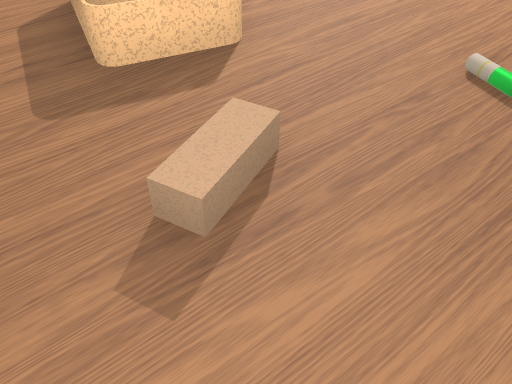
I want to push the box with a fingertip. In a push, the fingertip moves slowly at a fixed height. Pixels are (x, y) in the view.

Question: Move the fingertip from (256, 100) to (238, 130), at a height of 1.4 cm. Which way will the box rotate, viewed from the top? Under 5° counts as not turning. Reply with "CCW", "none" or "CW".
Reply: none
